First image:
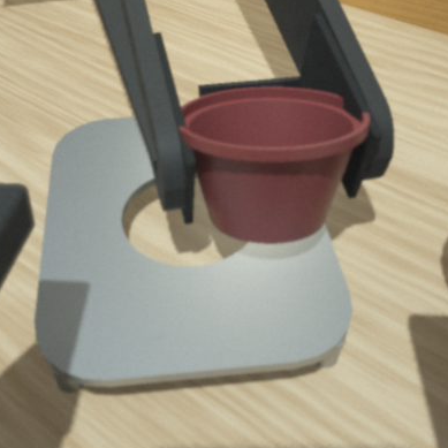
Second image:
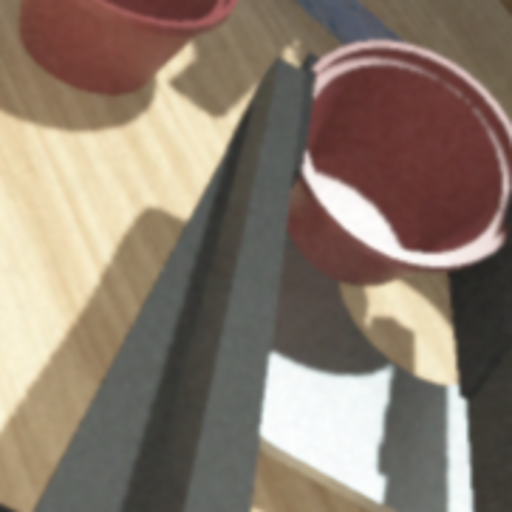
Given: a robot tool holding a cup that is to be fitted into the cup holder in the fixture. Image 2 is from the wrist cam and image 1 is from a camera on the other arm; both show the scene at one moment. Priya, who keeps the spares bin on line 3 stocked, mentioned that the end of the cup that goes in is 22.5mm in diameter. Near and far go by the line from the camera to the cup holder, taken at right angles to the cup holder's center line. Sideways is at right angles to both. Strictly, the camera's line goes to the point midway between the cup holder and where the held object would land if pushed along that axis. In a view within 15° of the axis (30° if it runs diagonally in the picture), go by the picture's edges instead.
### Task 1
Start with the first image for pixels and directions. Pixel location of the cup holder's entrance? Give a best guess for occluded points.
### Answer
[189, 214]
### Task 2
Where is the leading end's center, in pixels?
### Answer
[267, 214]
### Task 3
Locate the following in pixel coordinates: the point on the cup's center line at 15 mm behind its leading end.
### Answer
[269, 142]
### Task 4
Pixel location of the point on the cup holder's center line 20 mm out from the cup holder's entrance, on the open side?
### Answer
[187, 135]
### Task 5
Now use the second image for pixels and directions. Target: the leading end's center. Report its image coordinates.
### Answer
[354, 216]
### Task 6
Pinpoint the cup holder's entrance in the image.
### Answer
[422, 302]
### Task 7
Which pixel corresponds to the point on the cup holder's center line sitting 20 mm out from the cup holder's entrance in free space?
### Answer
[496, 214]
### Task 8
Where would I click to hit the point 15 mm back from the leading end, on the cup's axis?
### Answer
[397, 167]
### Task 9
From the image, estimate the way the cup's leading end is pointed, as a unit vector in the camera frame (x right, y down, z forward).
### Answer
[-0.41, 0.53, 0.75]
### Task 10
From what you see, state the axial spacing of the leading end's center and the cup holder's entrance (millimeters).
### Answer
3.3 mm
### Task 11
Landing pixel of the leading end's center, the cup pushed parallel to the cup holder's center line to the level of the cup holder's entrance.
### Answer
[344, 230]
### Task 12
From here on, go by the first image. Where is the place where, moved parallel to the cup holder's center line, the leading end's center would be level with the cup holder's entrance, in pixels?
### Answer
[265, 226]
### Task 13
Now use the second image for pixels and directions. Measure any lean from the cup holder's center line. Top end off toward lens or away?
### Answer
toward
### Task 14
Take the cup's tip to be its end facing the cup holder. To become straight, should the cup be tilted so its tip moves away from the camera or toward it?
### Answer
It should be tilted so its tip moves toward the camera.
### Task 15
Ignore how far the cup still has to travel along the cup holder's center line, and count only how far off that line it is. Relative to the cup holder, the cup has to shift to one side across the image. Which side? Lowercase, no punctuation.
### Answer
right
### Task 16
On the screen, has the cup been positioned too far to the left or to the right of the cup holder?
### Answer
It has been positioned too far to the left.
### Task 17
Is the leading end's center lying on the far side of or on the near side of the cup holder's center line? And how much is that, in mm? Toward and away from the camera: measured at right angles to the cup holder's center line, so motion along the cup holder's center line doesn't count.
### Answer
Far side, 1.5 mm
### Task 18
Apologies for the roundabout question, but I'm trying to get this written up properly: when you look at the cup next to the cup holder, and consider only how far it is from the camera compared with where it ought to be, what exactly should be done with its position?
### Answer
Move it closer to the camera
